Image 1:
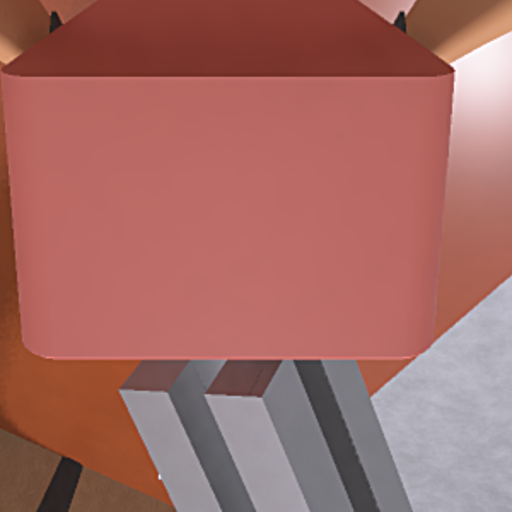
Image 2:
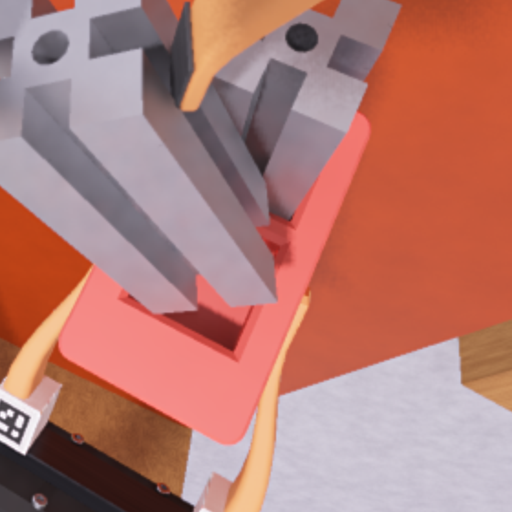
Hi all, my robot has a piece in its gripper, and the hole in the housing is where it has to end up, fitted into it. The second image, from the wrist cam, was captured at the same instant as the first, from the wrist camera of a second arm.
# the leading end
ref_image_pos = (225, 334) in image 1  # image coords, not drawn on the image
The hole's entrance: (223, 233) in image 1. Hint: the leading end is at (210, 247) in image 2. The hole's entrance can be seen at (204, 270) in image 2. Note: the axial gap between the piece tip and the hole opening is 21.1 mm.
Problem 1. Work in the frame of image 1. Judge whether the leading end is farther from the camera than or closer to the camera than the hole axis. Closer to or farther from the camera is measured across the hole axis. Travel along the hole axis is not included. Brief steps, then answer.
Leading end at (225, 334), hole at (223, 233)
Gap along the axis ≈ 21.1 mm
Pushed straight in, it lands at (225, 228)
Its miss has a component of 5.2 px farther from the camera
Scale that way ≈ 2.46 px/mm
Offset = 5.2 / 2.46 = 2.1 mm
=> farther
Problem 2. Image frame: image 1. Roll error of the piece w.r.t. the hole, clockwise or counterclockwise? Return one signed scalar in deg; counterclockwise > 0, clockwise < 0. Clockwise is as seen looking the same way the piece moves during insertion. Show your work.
Across its leading end, its midline runs from (162, 334) to (297, 334)
Matched to the hole, that would run from (149, 359) to (303, 309)
So it's rolled about 29° counterclockwise
=> 29
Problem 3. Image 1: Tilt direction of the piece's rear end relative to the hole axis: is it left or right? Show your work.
Leading end at (225, 334)
30 mm back along its center line: (280, 462)
If it were straight, that would be at (225, 471)
The difference has a component of 54.5 px right
At about 5.17 px/mm, that's 54.5 / 5.17 = 10.5 mm
Its rear end leans asin(10.5 / 30) = 20° that way, so its leading end points left
=> right
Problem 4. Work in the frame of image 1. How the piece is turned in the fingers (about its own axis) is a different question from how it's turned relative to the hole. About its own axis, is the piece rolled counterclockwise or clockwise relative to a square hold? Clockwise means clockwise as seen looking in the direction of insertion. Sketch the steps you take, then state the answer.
Across its leading end, its midline runs from (162, 334) to (297, 334)
Square in the fingers, that would run from (164, 332) to (295, 337)
So it's rolled about 3° clockwise
=> clockwise
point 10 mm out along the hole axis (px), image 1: (223, 285)
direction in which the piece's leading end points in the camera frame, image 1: [-0.35, -0.90, -0.24]
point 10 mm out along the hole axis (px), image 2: (206, 263)
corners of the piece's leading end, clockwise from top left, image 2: (151, 199), (265, 183), (278, 302), (153, 314)
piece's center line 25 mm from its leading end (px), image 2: (179, 209)
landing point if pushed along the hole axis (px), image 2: (206, 262)
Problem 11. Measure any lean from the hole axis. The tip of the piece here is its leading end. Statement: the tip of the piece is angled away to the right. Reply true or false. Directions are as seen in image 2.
true
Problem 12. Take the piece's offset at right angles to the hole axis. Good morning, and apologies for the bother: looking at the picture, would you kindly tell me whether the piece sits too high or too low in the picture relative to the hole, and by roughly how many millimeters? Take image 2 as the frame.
Too high, by 2.1 mm
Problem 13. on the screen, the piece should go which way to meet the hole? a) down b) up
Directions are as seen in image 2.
a
